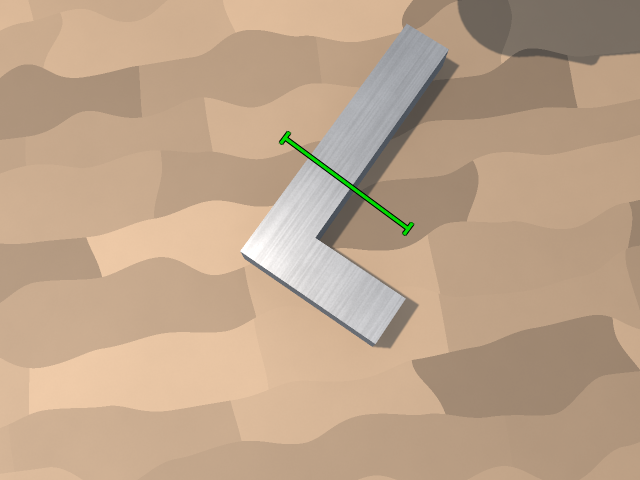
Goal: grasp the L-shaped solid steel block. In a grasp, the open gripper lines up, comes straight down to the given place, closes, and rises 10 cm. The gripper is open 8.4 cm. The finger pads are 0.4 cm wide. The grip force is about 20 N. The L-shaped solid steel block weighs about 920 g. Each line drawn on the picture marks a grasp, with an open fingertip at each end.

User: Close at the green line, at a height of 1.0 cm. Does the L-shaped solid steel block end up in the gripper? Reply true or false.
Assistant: true
